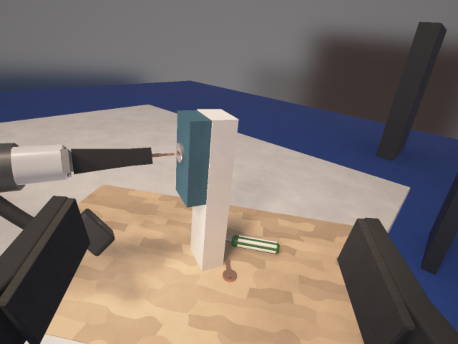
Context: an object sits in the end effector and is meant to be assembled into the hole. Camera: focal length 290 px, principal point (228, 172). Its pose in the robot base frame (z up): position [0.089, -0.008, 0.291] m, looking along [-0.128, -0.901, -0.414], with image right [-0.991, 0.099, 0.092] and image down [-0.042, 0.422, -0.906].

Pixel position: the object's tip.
(179, 153)

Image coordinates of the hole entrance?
(178, 152)

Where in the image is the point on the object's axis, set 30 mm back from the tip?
(153, 155)

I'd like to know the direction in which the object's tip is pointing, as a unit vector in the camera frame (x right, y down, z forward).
[0.90, -0.10, 0.43]

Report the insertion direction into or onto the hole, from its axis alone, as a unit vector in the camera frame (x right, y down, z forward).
[0.90, -0.10, 0.43]

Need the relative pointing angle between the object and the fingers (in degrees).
0.4°

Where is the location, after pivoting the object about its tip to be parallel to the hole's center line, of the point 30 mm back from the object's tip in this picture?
(153, 155)

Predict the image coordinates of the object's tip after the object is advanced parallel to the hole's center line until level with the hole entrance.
(179, 153)

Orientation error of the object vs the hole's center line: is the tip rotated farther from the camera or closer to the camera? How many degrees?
Unclear from this view: somewhere between 5.0° closer and 28.0° farther. I'd look again from closer, or from another side.

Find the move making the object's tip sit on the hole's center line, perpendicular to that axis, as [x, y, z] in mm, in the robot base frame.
[0.9, -2.4, 0.2]

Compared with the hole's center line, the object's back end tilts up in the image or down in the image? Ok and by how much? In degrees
Up, 0.4°

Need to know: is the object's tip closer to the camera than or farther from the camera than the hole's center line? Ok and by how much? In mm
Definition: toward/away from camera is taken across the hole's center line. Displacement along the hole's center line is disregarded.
Can't tell exactly from this view: somewhere between 10.0 mm closer and 8.0 mm farther. I'd look again from closer, or from another side.

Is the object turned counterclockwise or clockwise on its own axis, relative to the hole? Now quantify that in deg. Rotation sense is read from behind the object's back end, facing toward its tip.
Unclear from this view: probably between 2.0° clockwise and 69.0° counterclockwise. A closer look or another angle would help.

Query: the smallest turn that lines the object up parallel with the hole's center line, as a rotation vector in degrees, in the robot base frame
[0, 0, 0]
